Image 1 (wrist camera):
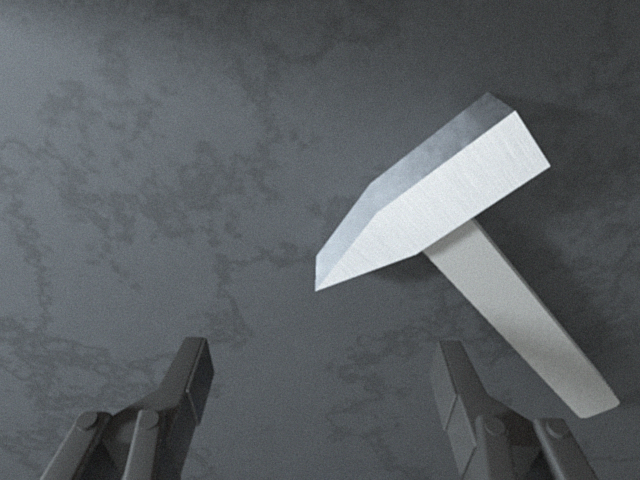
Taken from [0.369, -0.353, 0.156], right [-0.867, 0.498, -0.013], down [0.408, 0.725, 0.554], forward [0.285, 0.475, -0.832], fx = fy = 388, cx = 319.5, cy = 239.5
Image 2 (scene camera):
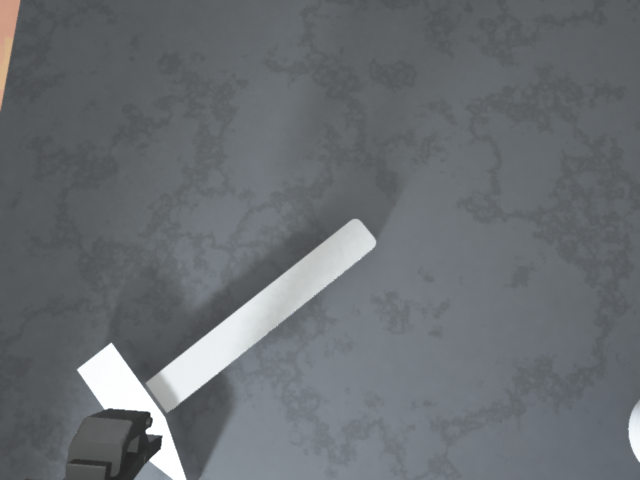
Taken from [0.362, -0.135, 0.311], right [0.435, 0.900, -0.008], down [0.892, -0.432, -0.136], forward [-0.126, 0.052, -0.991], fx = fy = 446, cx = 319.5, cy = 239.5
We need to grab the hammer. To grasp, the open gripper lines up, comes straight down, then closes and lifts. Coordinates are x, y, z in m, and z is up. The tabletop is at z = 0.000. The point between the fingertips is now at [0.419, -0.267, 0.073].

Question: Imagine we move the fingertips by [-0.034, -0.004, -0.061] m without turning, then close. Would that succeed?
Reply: No

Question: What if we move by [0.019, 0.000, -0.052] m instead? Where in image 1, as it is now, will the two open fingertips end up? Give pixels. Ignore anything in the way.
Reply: [206, 275] and [365, 277]

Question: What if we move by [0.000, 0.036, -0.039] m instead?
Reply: [283, 333] and [442, 335]
